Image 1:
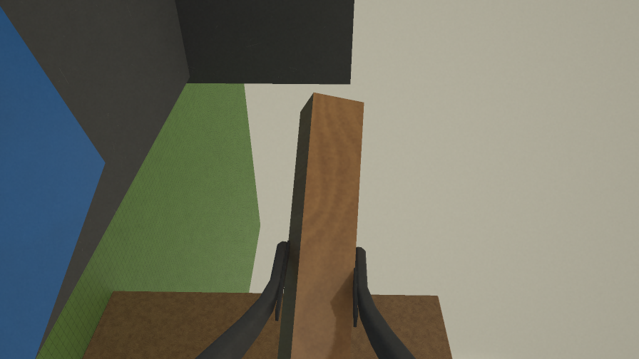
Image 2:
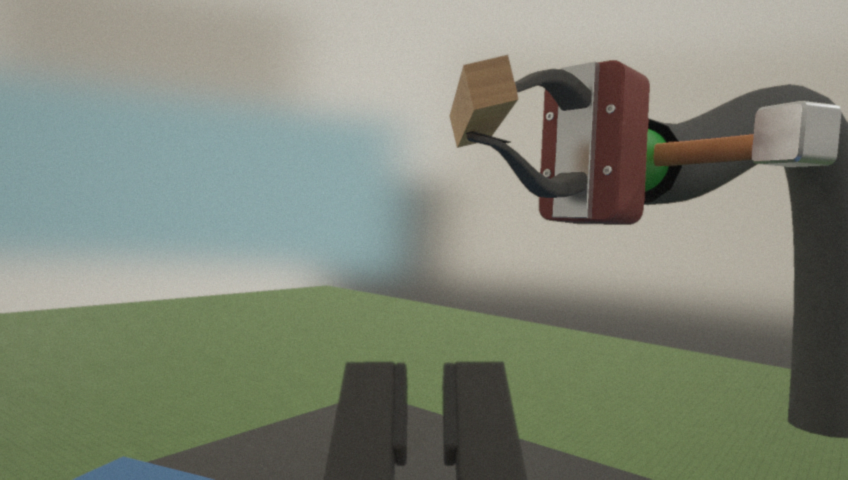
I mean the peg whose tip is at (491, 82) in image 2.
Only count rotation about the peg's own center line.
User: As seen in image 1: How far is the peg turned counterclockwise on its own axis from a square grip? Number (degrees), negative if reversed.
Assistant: -16
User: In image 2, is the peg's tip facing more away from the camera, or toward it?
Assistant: Toward
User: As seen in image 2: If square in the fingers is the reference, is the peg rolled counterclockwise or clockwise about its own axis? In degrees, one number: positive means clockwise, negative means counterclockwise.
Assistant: -16
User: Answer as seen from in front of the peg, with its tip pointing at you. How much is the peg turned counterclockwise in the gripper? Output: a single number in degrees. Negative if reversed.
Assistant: 16
